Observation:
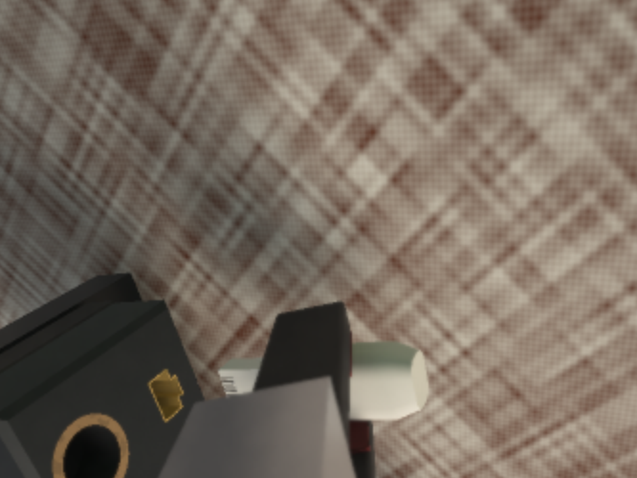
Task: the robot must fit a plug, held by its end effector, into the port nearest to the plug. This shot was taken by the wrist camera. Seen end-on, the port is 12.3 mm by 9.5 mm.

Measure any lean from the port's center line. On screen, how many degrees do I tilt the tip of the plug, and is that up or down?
2°, up
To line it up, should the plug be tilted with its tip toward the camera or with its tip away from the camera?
Tilt it 3° with its tip away from the camera.
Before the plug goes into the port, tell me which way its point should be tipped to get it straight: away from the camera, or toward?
Away
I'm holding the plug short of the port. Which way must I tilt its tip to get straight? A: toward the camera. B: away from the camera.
B
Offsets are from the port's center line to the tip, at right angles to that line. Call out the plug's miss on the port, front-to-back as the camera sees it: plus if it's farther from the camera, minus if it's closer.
+2.2 mm
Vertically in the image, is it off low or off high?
High
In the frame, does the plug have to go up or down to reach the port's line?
It has to go down in the frame.
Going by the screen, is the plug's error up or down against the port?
The error is up on the screen.
